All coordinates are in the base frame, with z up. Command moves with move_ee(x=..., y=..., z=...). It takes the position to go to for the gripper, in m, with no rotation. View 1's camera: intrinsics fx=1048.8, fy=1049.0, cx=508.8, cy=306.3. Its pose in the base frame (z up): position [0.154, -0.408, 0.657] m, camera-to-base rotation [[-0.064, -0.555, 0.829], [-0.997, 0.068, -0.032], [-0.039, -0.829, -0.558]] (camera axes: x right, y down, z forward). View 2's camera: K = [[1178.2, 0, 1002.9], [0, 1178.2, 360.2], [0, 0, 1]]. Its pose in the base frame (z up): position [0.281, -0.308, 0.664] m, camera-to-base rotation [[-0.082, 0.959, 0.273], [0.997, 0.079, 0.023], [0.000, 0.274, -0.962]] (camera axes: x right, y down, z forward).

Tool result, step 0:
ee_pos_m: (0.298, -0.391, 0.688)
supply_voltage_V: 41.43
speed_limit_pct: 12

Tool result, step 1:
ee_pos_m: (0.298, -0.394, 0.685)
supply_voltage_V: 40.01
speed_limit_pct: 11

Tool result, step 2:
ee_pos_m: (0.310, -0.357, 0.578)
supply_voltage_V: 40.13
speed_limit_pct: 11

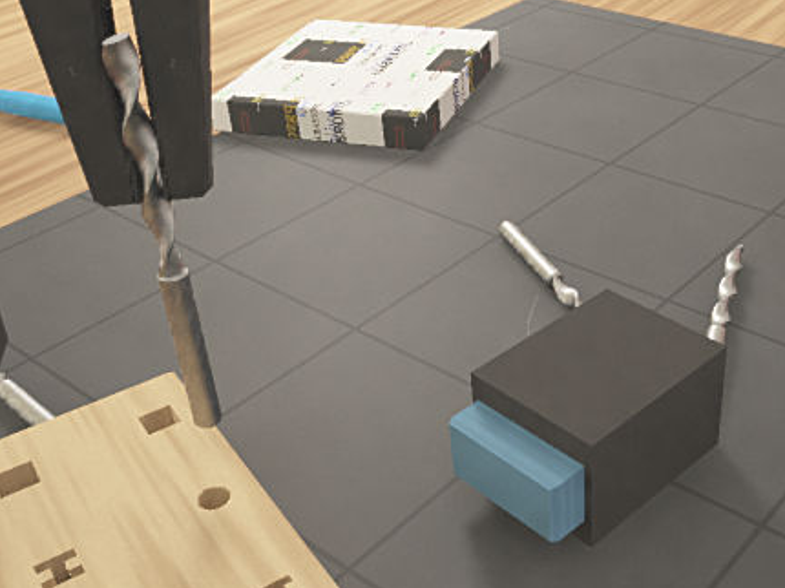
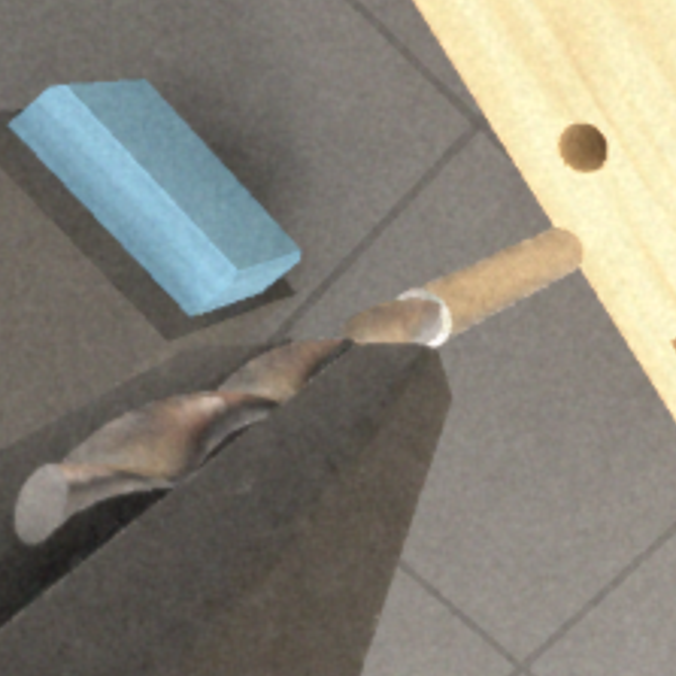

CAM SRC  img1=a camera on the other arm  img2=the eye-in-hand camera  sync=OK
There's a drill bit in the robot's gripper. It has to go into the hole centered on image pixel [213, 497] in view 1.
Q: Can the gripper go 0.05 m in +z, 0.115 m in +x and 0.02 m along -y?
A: move_ee(x=0.425, y=-0.377, z=0.628)

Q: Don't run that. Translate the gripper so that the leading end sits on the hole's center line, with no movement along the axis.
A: move_ee(x=0.299, y=-0.358, z=0.578)

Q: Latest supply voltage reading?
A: 40.13 V
